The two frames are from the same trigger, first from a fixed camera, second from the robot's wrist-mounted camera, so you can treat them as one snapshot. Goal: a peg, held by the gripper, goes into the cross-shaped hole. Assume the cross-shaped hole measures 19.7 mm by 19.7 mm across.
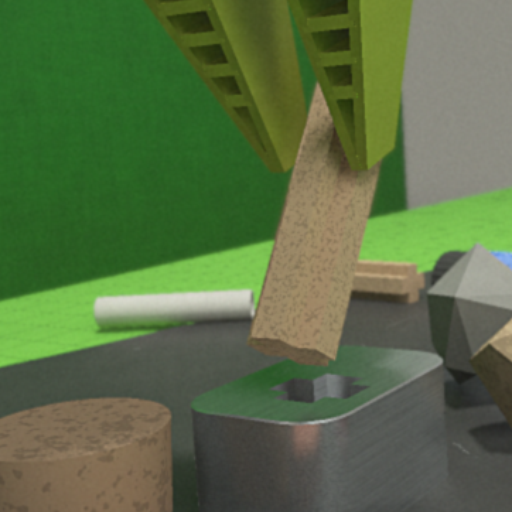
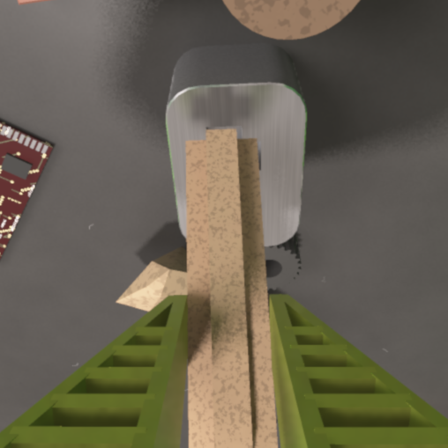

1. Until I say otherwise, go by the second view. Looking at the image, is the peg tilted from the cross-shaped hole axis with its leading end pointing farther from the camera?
No
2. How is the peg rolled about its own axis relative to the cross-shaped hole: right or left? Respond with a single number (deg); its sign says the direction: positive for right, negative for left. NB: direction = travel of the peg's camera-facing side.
2
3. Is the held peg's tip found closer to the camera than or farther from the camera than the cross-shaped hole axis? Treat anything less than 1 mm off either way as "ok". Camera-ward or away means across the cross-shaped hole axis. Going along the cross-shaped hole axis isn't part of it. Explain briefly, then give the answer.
The second view: leading end at [221, 145], cross-shaped hole at [225, 157]
The first view: leading end at [290, 352], cross-shaped hole at [319, 387]
Let g be the gap along the axis, d the offset away from the second view's camera, and s the offset to the right in the second view
s ≈ -1.0 mm
In the second view it looks -2.9 mm out along the axis: 0.55 g + 0.83 d + 0.01 s = -2.9
In the first view it looks 7.5 mm out along the axis: 0.96 g + 0.22 d + 0.17 s = 7.5
Solving: g = 10.4 mm, d = -10.3 mm
Answer: Closer
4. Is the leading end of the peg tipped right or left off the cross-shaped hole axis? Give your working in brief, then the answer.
Leading end at [221, 145]
50 mm back along its center line: [229, 356]
If it were straight, that would be at [220, 303]
The difference has a component of 8.8 px right
At about 5.24 px/mm, that's 8.8 / 5.24 = 1.7 mm
Its rear end leans asin(1.7 / 50) = 2° that way, so its leading end points left
Answer: Left
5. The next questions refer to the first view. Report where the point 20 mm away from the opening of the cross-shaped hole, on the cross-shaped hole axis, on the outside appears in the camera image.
[313, 294]
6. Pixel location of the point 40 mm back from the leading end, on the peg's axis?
[334, 174]
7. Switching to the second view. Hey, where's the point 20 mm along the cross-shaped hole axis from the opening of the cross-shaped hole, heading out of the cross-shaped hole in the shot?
[225, 202]
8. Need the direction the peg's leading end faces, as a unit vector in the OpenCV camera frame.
[-0.03, -0.93, 0.35]
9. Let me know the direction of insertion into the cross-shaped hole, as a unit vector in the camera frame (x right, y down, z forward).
[0.02, -0.61, 0.79]
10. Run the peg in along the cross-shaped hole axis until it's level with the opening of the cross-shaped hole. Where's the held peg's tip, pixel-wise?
[221, 125]
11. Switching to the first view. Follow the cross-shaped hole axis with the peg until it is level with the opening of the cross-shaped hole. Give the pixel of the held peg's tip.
[293, 401]
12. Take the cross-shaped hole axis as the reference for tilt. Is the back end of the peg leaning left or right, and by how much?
Right, 17°
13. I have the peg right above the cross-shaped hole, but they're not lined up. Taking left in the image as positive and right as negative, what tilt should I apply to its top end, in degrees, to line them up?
17°
